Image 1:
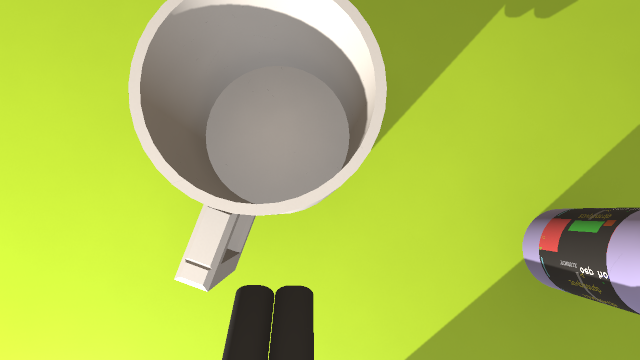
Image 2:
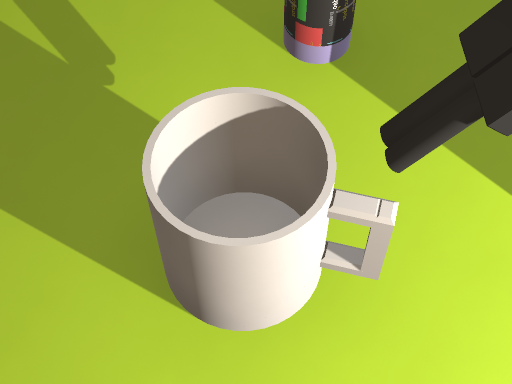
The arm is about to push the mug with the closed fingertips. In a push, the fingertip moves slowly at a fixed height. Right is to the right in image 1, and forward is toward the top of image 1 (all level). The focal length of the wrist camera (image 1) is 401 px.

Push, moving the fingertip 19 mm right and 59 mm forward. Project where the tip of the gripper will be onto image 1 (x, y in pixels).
(334, 112)

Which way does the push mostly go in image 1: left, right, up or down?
up

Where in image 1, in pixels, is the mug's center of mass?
(267, 134)

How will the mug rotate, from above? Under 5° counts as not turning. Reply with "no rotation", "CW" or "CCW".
CCW

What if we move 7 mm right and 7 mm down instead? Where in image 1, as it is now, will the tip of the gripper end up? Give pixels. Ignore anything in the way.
(297, 290)

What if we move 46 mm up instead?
(256, 340)
